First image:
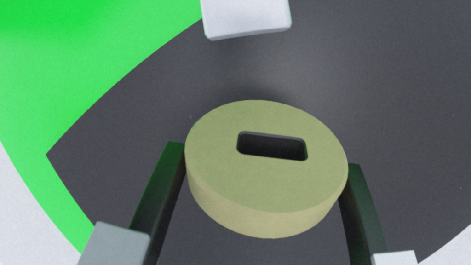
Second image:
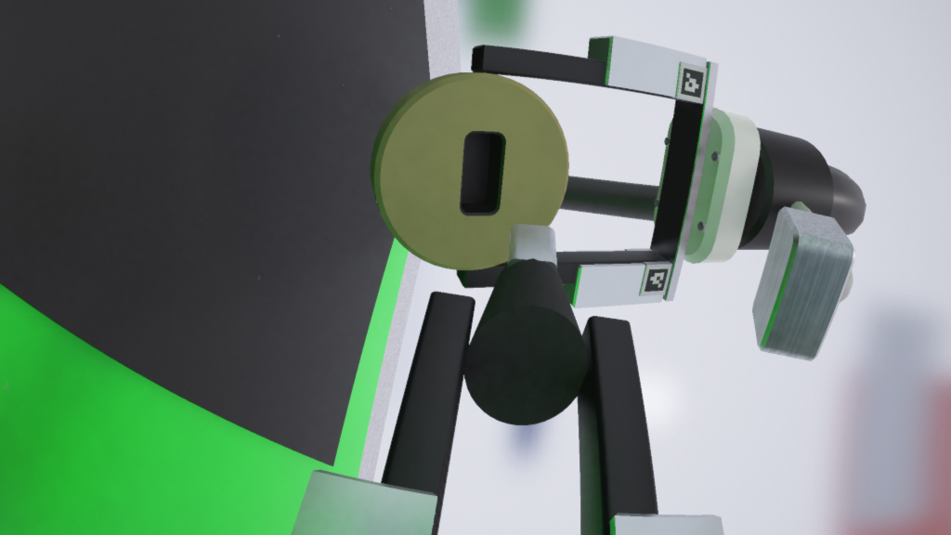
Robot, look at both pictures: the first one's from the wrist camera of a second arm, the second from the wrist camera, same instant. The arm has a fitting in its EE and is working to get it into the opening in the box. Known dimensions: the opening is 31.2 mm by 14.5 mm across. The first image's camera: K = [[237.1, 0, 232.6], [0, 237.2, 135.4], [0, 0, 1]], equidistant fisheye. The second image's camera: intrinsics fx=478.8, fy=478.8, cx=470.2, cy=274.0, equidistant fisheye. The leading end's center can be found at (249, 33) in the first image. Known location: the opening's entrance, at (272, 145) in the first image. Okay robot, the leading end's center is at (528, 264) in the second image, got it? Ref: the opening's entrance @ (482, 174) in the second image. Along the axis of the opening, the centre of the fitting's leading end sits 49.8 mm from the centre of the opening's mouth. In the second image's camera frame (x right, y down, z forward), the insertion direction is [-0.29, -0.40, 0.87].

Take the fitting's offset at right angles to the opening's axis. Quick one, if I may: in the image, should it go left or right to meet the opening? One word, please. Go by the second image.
right
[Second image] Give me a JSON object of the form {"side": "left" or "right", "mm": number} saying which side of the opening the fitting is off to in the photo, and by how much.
{"side": "left", "mm": 1.5}
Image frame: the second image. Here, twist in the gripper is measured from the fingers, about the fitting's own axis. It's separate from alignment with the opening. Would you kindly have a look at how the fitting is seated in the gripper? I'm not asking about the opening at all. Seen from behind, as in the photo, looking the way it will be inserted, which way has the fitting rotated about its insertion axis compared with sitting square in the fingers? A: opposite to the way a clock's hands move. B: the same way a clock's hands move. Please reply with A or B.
A
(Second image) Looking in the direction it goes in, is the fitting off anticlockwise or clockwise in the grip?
anticlockwise
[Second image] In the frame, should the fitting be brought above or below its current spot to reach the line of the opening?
Above
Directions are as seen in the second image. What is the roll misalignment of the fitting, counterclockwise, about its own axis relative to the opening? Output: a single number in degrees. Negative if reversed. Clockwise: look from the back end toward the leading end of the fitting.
+4
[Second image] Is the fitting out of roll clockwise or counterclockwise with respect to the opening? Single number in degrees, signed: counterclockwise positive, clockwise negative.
+4
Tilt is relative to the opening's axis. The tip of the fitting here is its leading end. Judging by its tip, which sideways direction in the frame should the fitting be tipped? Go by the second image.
Left
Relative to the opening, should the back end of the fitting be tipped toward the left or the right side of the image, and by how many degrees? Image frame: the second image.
Toward the right side, 23 degrees
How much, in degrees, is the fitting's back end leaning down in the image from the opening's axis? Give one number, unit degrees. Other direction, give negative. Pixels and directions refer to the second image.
+13
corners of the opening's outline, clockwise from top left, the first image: (240, 131), (303, 139), (306, 160), (237, 152)
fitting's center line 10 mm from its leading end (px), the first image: (244, 6)
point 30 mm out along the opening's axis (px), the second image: (511, 194)
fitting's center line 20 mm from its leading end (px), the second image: (527, 309)
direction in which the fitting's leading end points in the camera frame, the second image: [0.11, -0.61, 0.78]
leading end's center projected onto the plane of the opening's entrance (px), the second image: (478, 215)
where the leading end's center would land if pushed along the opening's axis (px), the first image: (237, 140)
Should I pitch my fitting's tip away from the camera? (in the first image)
Yes.
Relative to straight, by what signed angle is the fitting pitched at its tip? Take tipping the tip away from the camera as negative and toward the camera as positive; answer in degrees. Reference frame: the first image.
+21°
